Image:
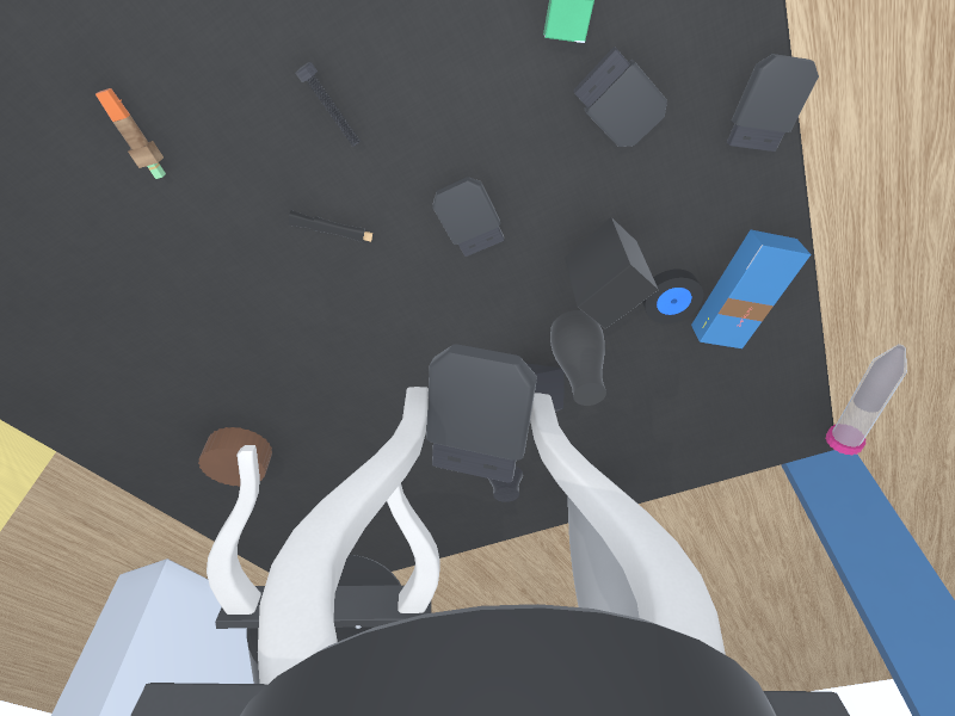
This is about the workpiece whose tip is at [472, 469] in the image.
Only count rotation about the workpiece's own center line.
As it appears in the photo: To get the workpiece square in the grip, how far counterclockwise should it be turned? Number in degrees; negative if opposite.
+15

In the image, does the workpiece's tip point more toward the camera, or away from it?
away

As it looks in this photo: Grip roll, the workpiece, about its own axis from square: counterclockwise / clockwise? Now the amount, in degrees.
15° clockwise

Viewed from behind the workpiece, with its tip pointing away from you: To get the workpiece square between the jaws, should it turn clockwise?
no
